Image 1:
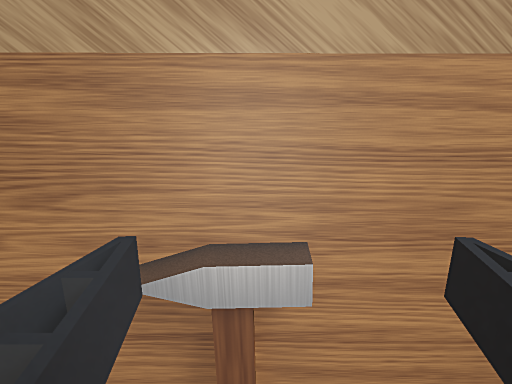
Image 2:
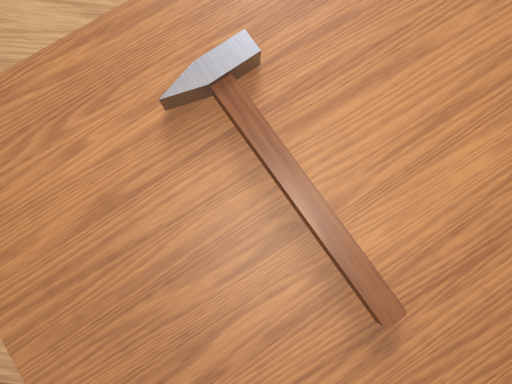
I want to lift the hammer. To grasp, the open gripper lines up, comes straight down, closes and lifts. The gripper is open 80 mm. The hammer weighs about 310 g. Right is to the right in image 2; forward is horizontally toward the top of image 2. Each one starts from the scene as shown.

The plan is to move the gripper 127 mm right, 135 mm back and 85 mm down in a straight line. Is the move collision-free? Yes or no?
No

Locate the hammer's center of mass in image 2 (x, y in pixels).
[228, 87]

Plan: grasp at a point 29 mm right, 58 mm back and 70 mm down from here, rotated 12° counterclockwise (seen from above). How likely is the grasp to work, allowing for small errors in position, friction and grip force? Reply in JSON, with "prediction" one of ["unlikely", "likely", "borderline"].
{"prediction": "unlikely"}

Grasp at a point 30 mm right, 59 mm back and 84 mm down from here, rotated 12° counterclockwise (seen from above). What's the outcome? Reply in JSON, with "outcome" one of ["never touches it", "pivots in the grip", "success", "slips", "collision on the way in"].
{"outcome": "success"}
